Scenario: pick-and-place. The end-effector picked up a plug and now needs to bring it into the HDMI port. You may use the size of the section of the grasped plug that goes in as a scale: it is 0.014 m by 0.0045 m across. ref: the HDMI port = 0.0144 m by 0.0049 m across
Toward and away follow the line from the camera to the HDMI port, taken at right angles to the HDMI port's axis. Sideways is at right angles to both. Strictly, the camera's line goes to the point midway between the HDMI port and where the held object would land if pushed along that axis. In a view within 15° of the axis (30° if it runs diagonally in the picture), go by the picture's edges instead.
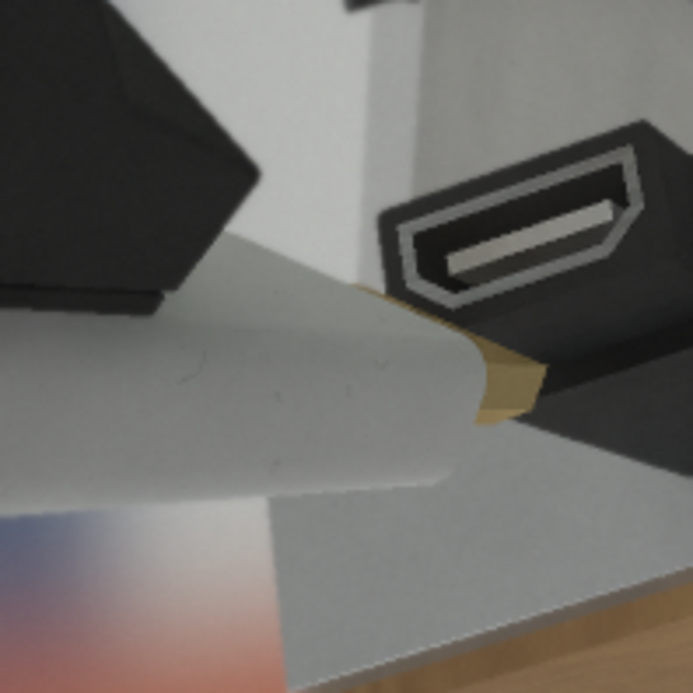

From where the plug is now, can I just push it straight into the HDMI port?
Not yet. Swing the plug's back end 12° up in the image, pivoting on its tip. Turn it 39° counterclockwise, as seen from its back end. Move the plug 8.9 mm up in the image. Then guide it straight in.
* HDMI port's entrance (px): [522, 233]
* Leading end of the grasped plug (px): [443, 360]
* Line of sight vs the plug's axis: 39°
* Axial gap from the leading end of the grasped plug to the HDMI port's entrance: 1.1 mm
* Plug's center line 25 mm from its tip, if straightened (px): [91, 230]
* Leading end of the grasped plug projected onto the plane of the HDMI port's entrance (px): [454, 364]
